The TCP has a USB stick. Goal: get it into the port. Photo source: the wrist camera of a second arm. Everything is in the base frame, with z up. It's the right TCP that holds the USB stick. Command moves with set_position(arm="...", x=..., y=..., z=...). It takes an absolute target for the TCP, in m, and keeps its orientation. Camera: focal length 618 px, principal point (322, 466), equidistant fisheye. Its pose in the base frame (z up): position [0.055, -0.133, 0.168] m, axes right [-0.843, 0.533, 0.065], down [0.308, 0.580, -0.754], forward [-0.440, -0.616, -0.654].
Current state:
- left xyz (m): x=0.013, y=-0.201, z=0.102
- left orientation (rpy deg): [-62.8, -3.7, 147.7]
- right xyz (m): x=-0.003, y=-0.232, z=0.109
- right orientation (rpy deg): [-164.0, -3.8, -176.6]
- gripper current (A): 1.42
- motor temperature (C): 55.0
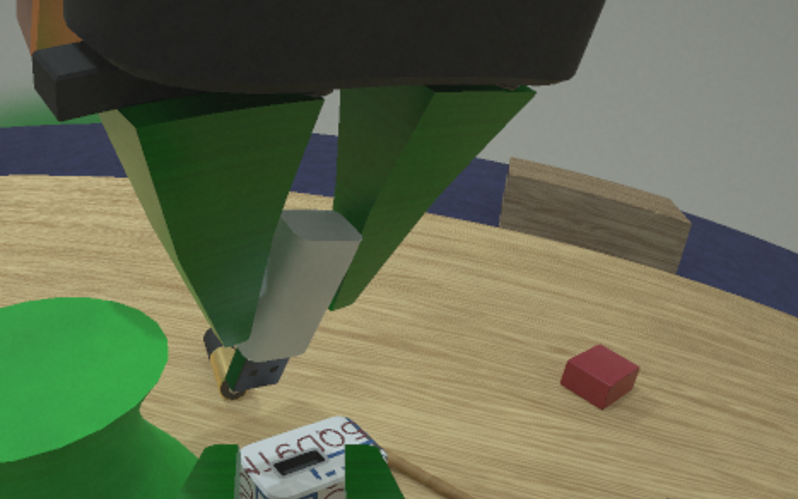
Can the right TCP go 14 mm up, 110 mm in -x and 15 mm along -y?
set_position(arm="right", x=-0.113, y=-0.247, z=0.123)
